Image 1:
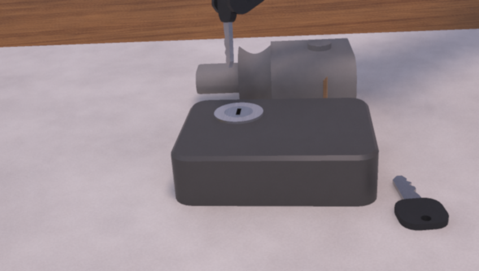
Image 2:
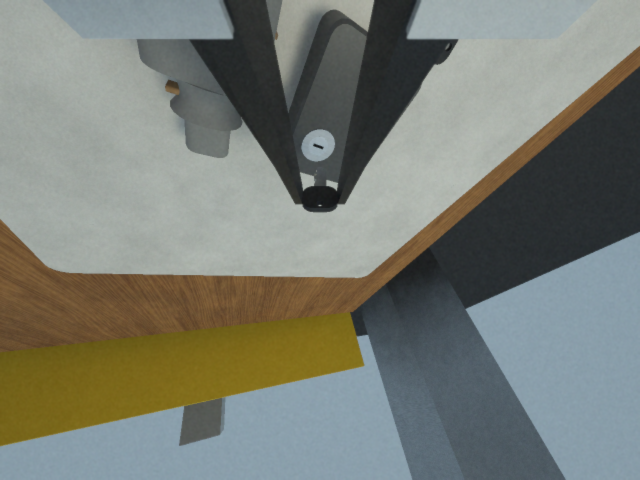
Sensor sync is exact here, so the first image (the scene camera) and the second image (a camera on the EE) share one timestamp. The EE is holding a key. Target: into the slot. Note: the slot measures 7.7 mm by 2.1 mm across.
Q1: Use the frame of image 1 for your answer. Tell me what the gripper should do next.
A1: Swing the key's rear end 12° nearer to the camera, pivoting on its tip. Twist it 26° clockwise, as seen from its rear end. Shift the key 3 mm to the right and 2 mm nearer to the camera. Then guide it straight in.
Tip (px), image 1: (229, 67)
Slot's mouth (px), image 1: (238, 111)
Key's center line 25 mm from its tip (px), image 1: (227, 10)
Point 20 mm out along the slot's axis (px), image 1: (236, 70)
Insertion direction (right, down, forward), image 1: [0.06, 0.91, 0.42]
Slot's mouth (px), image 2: (318, 146)
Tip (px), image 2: (319, 168)
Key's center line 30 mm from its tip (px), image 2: (319, 199)
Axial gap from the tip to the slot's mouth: 21 mm
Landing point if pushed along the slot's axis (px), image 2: (313, 149)
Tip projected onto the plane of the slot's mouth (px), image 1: (232, 110)
